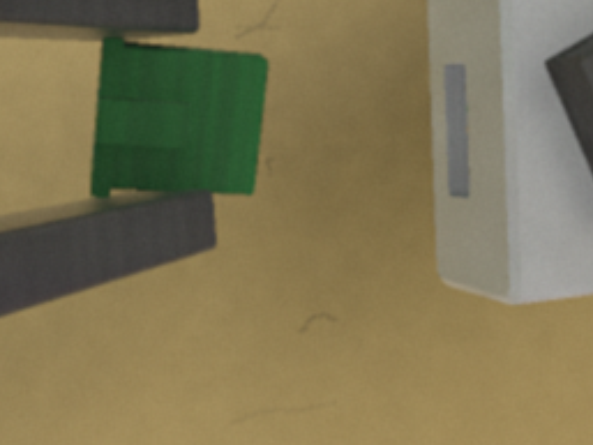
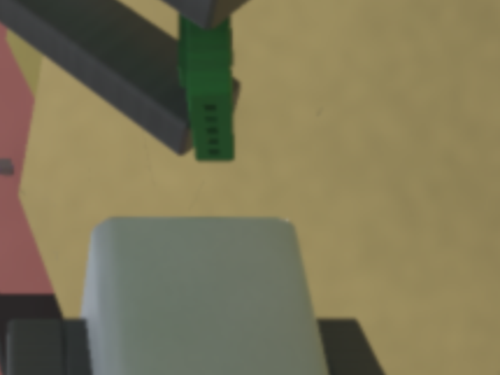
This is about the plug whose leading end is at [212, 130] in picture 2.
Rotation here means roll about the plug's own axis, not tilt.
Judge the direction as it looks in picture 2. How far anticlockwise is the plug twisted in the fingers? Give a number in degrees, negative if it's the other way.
12
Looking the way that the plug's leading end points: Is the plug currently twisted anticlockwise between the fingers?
No
